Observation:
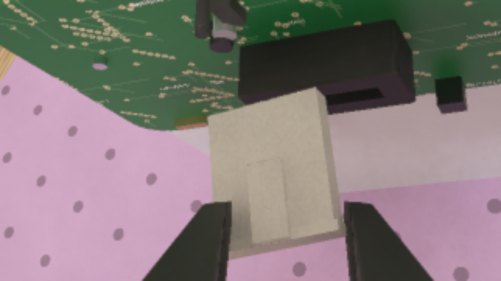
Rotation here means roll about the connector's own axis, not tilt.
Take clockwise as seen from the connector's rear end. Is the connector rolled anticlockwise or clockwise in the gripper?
Anticlockwise

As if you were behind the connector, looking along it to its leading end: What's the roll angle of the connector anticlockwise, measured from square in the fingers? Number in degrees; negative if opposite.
+22

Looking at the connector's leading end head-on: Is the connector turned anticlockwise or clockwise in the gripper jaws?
Clockwise

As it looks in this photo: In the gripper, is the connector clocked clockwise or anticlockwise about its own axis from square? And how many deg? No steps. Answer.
22 deg anticlockwise
